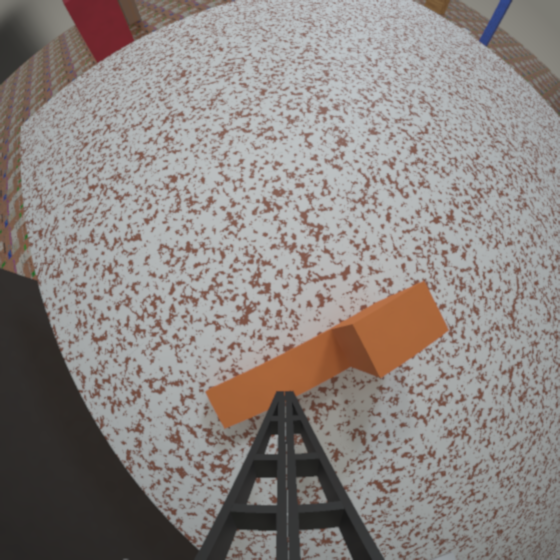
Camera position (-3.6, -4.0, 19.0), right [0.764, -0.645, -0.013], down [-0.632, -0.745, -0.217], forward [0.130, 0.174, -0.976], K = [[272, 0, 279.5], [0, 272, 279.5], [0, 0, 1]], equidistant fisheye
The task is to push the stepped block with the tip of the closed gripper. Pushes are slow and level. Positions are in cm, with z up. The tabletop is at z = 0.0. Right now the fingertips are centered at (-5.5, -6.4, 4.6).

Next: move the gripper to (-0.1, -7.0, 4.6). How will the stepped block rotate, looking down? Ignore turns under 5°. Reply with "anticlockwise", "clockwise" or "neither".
neither
